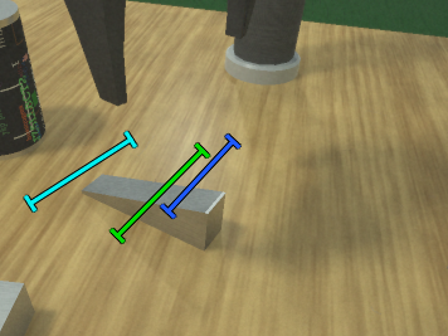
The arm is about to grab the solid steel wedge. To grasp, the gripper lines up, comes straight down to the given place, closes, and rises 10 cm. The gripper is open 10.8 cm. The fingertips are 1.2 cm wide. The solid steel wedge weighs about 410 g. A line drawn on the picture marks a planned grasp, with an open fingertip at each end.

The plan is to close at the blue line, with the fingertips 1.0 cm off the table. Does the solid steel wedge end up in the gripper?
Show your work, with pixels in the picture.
Open fingertips: (168, 211) and (232, 141)
Way in: a finger hits the solid steel wedge at (173, 198).
Answer: No
